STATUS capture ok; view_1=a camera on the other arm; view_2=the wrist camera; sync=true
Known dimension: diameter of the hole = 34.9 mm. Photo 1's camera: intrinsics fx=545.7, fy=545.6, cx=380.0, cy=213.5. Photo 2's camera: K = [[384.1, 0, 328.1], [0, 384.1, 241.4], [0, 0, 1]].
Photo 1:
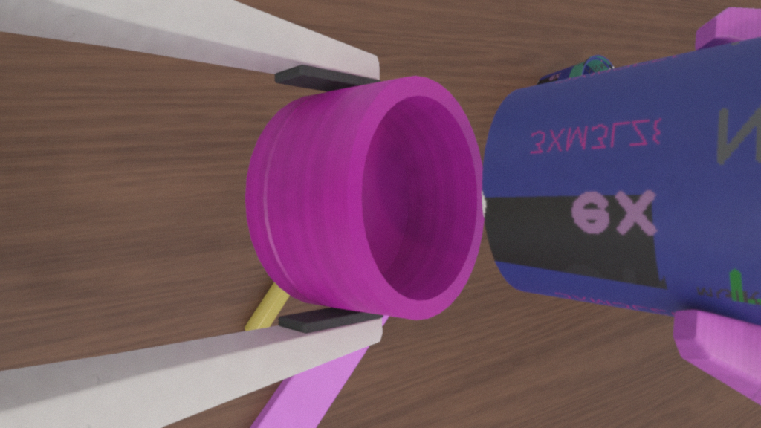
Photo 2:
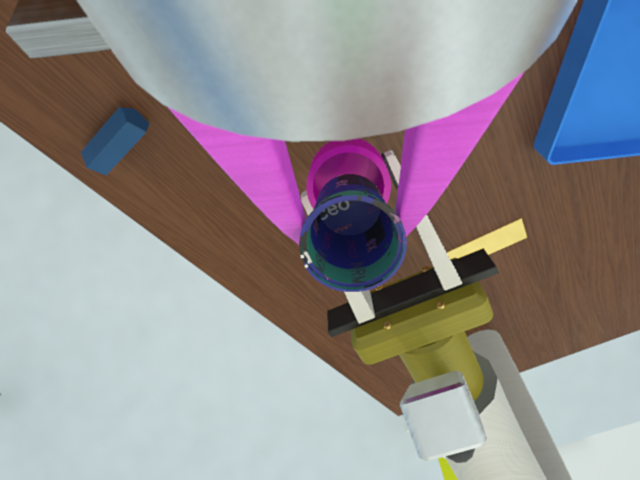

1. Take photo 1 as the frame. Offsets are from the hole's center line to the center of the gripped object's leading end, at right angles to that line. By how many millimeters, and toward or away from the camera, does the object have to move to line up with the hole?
2.1 mm away from the camera.
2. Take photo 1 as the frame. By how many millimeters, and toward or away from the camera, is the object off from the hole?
2.1 mm toward the camera.
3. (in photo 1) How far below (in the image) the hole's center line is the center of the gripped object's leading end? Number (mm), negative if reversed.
-0.9
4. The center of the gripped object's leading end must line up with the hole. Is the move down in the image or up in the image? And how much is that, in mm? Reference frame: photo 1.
down, 0.9 mm
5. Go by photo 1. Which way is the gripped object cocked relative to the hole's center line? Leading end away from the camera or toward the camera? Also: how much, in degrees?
0°
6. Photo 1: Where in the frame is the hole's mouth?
[427, 198]
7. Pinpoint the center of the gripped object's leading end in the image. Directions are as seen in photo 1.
[530, 190]
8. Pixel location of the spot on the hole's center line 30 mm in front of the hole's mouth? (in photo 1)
[610, 195]
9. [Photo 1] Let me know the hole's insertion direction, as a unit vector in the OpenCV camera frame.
[-0.78, 0.00, 0.63]
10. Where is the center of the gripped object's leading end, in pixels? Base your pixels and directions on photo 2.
[349, 206]
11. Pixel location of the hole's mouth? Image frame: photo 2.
[348, 188]
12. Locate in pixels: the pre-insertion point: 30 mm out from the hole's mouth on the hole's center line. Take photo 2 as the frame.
[350, 209]
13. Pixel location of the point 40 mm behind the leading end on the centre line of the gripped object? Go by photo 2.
[352, 244]
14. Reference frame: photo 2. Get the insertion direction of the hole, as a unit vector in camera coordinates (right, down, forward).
[0.03, -0.42, 0.91]
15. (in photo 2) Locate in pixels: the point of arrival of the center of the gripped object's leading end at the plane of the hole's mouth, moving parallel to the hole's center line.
[348, 192]
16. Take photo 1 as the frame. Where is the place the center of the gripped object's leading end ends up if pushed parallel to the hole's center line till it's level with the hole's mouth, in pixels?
[420, 193]
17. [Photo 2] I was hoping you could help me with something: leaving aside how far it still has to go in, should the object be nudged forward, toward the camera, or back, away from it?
forward
